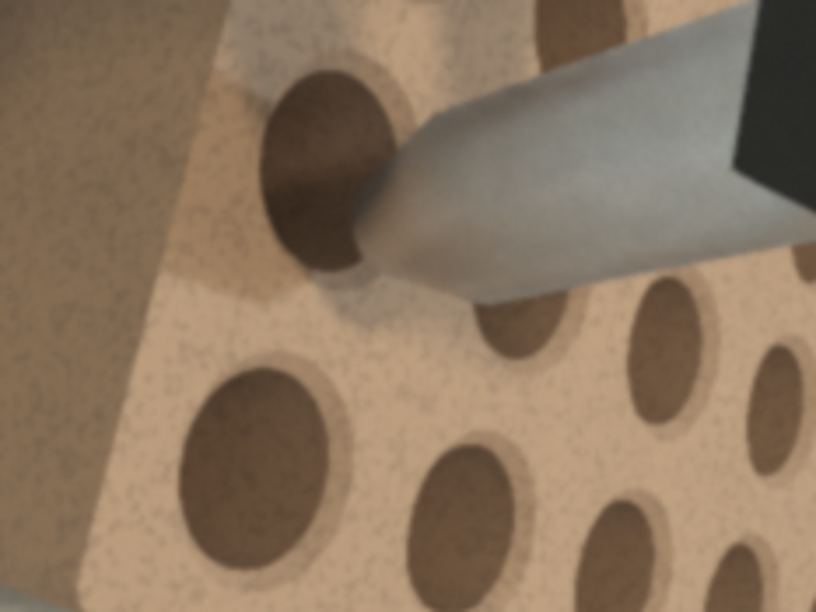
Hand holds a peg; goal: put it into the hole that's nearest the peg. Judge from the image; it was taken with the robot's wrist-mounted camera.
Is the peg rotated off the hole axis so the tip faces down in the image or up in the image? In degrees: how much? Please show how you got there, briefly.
Tip at (387, 228)
30 mm back along its center line: (627, 163)
If it were straight, that would be at (639, 231)
The difference has a component of 68.1 px up in the image
At about 11.2 px/mm, that's 68.1 / 11.2 = 6.1 mm
Its tail end leans asin(6.1 / 30) = 12° that way, so its tip points down in the image
Answer: 12° down

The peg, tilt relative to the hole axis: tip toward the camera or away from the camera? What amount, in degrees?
2° away
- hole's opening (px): (345, 171)
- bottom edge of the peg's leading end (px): (394, 276)
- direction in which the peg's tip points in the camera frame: [-0.61, 0.11, 0.79]
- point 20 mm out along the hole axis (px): (493, 166)
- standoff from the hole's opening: 6.6 mm
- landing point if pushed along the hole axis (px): (343, 228)
